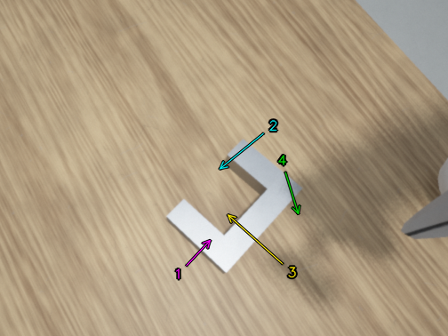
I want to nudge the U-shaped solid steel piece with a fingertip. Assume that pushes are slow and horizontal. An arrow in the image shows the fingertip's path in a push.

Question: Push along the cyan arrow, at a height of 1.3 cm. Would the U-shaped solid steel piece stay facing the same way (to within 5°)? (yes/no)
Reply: no
